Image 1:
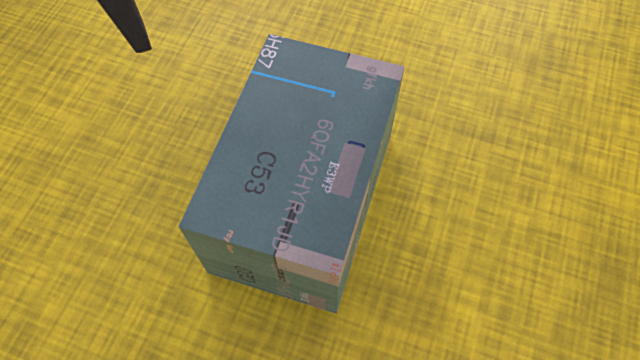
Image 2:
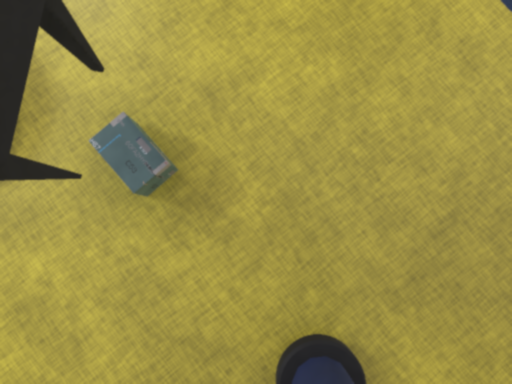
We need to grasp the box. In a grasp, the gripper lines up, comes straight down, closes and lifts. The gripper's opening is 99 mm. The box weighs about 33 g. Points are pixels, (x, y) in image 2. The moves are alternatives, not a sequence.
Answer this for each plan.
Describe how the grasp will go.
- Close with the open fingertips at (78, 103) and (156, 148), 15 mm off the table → A finger hits the box on the way in.
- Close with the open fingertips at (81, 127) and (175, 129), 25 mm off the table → It slips out as the fingers close.
